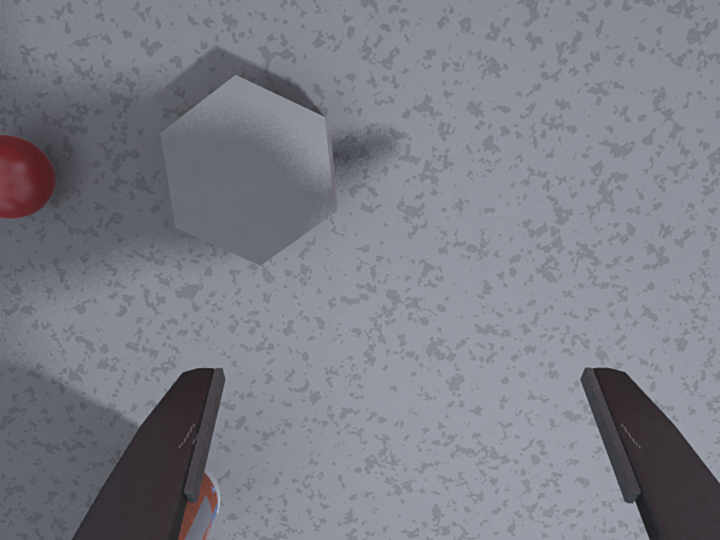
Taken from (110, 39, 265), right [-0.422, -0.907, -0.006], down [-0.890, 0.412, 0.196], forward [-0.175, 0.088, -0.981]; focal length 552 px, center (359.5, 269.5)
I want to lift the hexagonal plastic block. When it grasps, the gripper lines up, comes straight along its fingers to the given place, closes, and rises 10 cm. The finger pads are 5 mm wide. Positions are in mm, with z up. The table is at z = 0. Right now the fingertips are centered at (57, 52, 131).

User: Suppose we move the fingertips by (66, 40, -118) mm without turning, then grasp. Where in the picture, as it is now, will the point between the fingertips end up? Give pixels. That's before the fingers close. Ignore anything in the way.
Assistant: (243, 184)

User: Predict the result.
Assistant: It's held firmly, and lifts cleanly.

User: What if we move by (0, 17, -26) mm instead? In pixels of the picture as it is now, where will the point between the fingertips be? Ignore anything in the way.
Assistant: (346, 362)

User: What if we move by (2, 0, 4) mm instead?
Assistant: (400, 370)
